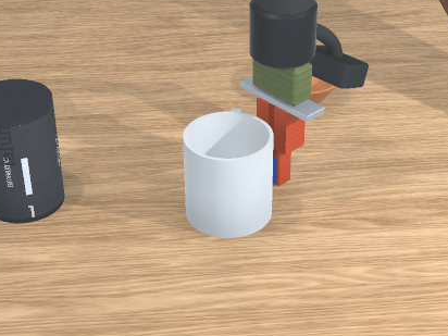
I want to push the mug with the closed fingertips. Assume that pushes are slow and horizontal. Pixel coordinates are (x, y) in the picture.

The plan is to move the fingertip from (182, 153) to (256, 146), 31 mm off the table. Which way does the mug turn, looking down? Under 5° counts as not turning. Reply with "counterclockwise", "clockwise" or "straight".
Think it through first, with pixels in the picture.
In the picture, it goes mostly right.
The center of mass is at (229, 176).
The push's line passes above the center of mass.
Pushing right, above the center of mass, turns it clockwise.
Answer: clockwise
